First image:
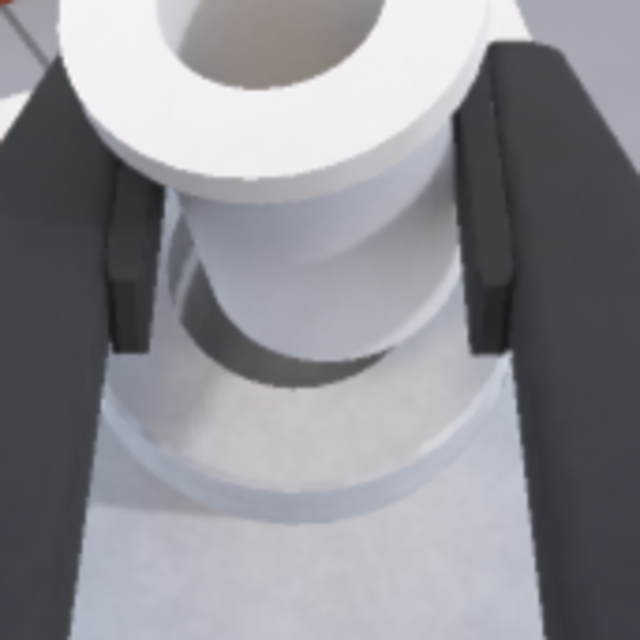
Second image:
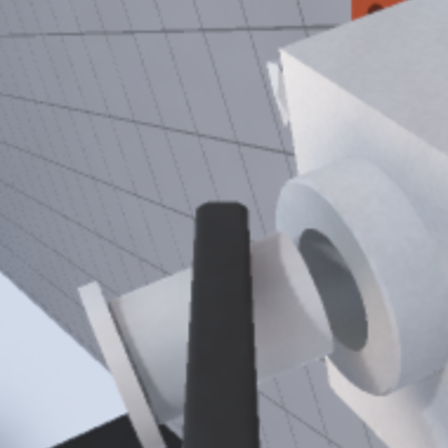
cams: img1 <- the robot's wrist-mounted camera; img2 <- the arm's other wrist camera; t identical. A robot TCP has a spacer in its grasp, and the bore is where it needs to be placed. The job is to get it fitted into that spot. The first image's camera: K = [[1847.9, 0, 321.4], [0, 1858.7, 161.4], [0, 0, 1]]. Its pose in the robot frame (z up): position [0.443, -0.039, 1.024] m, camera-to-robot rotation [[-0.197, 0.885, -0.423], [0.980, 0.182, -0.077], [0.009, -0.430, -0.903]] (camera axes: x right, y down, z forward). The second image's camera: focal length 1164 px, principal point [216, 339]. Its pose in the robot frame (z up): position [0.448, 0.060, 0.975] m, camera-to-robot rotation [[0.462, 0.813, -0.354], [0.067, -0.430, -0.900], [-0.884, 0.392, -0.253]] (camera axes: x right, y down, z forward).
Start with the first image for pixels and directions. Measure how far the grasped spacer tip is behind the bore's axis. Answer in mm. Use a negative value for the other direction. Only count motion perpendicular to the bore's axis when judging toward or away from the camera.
-0.2
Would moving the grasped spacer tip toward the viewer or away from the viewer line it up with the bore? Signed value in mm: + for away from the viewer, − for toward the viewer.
+0.2
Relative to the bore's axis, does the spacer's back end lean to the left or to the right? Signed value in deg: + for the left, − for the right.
+8
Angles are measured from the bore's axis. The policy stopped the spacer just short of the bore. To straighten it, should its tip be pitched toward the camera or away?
Its tip should be pitched away from the camera.
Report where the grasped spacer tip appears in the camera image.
[335, 242]
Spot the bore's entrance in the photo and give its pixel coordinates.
[296, 264]
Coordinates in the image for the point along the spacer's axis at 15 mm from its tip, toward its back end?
[292, 77]
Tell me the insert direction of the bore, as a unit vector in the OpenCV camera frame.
[-0.01, 0.43, 0.90]
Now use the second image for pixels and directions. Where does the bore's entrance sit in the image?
[332, 290]
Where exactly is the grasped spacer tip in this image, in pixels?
[305, 291]
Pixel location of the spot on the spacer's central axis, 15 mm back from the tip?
[170, 348]
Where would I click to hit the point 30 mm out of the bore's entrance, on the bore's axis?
[68, 407]
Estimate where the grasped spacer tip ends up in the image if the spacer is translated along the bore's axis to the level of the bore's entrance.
[334, 279]
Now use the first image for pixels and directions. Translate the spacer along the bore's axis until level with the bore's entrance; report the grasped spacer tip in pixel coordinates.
[334, 267]
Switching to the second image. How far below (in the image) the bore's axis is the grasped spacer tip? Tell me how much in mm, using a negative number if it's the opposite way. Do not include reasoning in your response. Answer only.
-0.9
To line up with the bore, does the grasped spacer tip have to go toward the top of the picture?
no
